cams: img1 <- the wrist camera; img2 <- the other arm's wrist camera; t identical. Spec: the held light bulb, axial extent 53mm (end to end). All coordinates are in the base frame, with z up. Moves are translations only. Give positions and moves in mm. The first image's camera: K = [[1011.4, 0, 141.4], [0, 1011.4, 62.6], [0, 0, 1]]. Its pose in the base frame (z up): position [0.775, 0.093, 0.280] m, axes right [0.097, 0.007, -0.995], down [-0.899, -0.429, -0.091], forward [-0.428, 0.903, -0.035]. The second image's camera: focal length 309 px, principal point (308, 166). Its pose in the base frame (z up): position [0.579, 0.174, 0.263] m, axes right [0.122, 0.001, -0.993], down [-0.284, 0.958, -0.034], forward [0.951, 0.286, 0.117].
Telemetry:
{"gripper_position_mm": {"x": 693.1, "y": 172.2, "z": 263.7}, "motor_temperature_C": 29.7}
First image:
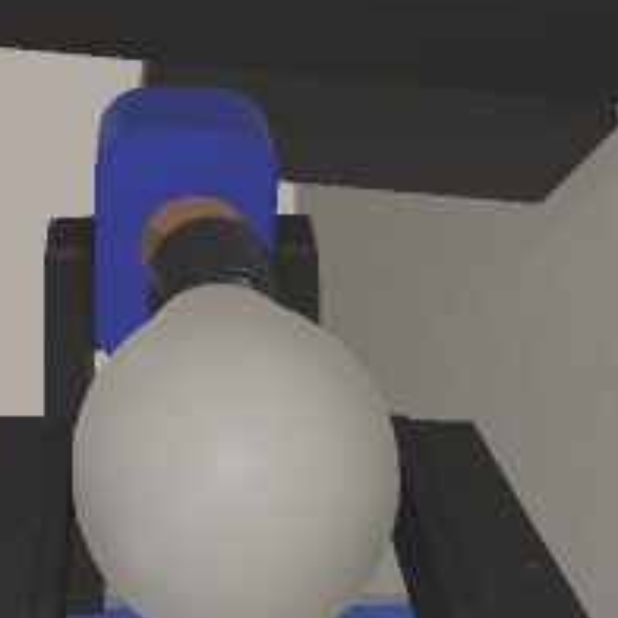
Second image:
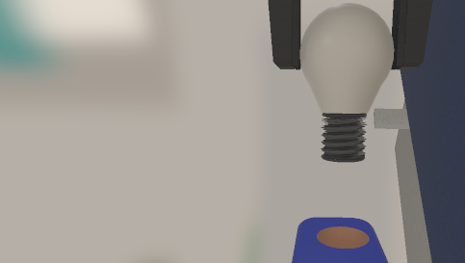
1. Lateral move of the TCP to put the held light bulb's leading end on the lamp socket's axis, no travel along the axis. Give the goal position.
{"x": 681.0, "y": 171.1, "z": 262.9}
